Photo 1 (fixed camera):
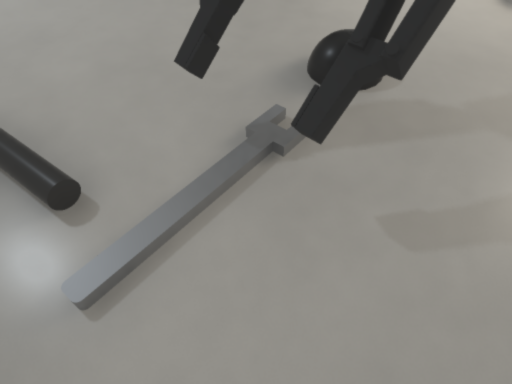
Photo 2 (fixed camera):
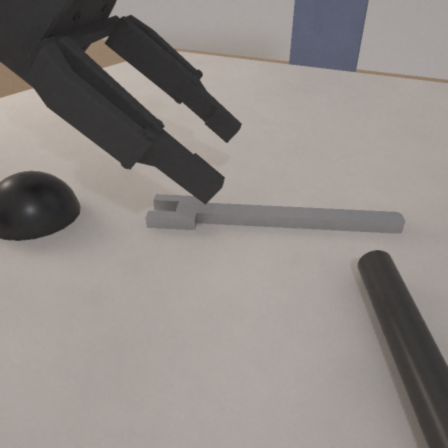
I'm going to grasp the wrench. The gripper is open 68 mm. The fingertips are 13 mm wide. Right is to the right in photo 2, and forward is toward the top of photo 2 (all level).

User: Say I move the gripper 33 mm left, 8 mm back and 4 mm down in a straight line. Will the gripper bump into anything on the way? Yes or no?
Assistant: No
